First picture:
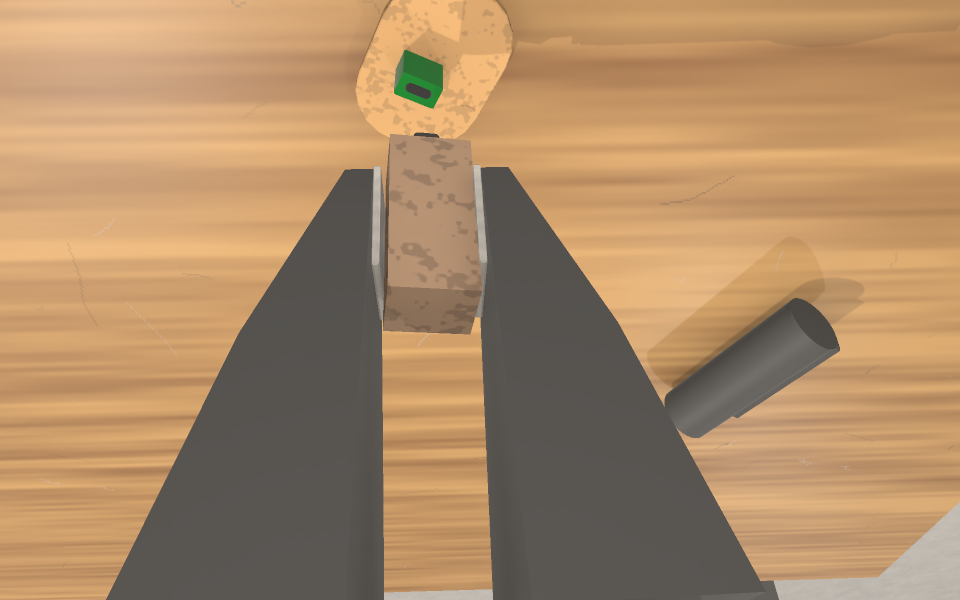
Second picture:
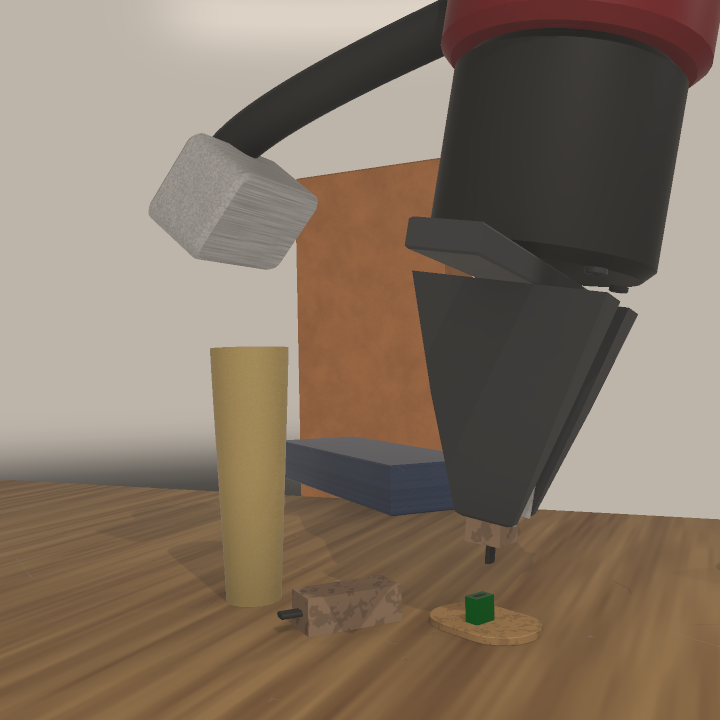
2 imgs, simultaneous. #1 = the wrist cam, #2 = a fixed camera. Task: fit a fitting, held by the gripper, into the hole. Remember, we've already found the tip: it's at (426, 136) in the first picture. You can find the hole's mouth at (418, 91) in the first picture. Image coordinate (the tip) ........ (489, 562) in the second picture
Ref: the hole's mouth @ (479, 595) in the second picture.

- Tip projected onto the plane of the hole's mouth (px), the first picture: (427, 104)
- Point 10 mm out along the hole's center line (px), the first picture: (416, 129)
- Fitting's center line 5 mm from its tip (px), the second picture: (491, 543)
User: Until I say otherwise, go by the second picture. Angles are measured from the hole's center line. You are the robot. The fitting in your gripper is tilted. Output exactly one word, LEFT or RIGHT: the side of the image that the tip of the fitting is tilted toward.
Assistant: LEFT
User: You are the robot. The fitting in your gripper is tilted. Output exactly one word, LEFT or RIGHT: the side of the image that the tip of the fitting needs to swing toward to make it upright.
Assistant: RIGHT
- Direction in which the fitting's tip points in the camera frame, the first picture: [-0.06, -0.81, 0.59]
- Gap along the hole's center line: 8.3 mm
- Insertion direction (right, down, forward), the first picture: [-0.03, -0.75, 0.66]
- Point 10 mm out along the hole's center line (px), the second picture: (478, 556)
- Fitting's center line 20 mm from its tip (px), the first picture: (429, 235)
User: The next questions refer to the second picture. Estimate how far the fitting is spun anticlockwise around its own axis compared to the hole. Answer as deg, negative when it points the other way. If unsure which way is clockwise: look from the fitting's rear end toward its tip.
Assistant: +17.2
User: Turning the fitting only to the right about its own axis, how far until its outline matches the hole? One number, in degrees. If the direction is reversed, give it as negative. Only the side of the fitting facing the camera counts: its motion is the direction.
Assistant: -17.2
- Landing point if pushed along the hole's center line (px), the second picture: (490, 595)
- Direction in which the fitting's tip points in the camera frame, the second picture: [-0.07, 1.00, -0.01]
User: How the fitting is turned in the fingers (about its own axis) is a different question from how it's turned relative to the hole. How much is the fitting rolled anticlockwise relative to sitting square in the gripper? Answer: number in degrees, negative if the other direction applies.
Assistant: -7.3
